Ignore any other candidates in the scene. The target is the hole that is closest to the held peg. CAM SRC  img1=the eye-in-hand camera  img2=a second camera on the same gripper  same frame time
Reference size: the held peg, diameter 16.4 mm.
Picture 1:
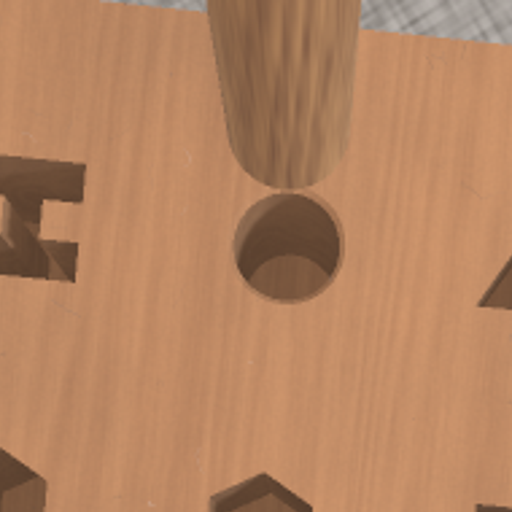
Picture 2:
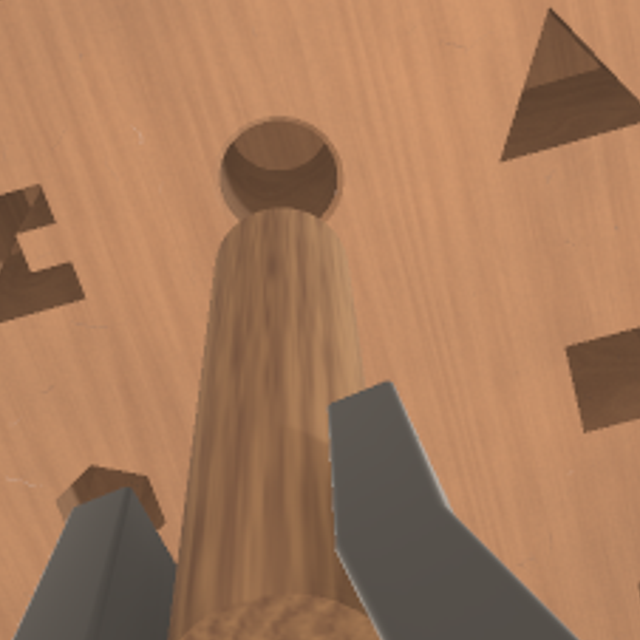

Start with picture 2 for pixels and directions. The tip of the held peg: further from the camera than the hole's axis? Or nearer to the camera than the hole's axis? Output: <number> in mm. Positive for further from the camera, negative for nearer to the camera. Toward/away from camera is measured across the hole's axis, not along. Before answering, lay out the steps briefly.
Picture 2: leading end at (281,271), hole at (278,180)
Picture 1: leading end at (288,127), hole at (286,244)
Let g be the gap along the axis, d the offset away from picture 2's camera, and s the offset to the right in picture 2
s ≈ 0.4 mm
In picture 2 it looks 11.0 mm out along the axis: 0.3 g + 0.95 d = 11.0
In picture 1 it looks 14.6 mm out along the axis: 0.3 g - 0.86 d - 0.42 s = 14.6
Solving: g = 43.3 mm, d = -2.1 mm
So: -2.1
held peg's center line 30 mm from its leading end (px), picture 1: (284,9)
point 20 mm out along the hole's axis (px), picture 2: (278,224)
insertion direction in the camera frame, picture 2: [-0.01, -0.43, 0.90]
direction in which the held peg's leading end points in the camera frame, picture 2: [-0.01, -0.43, 0.90]
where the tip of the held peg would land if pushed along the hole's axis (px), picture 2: (281,167)
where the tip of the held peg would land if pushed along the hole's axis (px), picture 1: (293,234)

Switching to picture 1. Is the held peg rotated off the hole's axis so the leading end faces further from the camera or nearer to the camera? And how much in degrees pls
0 degrees
